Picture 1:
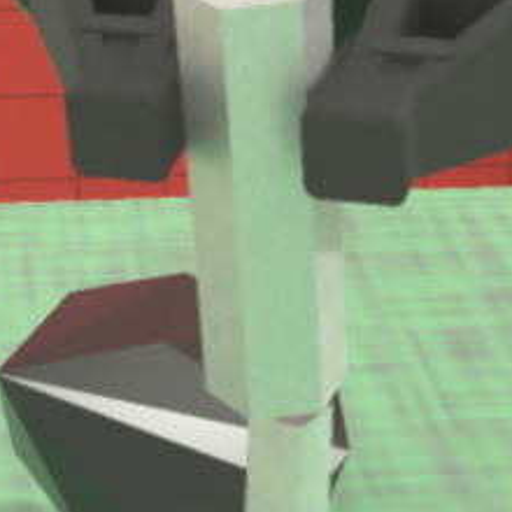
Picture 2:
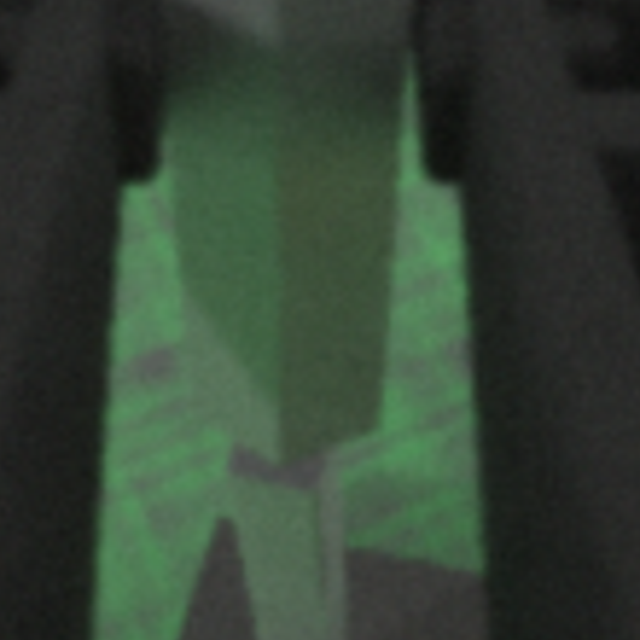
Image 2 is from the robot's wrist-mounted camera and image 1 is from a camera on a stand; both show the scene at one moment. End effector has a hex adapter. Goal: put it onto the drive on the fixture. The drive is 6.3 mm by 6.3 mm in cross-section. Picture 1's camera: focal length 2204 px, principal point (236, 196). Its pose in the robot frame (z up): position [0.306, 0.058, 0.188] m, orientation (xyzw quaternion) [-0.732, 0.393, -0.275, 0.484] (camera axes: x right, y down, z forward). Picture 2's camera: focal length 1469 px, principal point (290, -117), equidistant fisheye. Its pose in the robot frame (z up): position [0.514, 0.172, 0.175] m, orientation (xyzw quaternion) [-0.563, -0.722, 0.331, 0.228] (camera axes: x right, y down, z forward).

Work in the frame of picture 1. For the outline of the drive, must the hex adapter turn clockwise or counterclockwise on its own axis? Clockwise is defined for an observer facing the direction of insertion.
Clockwise

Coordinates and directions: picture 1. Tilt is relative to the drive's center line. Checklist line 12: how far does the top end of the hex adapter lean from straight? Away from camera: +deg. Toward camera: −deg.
-7.3°

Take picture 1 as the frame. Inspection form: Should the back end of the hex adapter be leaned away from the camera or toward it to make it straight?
The back end should be leaned 7.3° away from the camera.

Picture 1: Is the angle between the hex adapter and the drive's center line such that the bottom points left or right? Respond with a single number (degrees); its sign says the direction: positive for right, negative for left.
+4.5

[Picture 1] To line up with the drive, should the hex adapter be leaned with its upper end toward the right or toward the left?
Its upper end should be leaned toward the right.

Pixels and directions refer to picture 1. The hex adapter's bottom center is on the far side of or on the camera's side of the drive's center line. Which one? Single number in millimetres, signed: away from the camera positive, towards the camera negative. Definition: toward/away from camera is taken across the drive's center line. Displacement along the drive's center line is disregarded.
-2

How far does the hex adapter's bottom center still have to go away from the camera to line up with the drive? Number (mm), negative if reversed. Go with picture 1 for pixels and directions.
+2
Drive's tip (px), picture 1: (290, 407)
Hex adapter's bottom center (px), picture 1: (277, 383)
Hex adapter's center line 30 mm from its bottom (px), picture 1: (260, 110)
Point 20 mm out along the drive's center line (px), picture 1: (297, 221)
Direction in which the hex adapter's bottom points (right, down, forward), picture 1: [0.06, 0.87, 0.49]
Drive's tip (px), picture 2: (282, 442)
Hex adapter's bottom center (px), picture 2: (290, 382)
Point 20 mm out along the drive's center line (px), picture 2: (264, 287)
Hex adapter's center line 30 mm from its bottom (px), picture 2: (290, 33)
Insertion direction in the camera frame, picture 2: [0.04, 0.74, 0.68]
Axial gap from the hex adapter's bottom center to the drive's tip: 4 mm
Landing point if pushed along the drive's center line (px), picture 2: (292, 407)
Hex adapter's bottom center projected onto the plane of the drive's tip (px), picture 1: (276, 417)
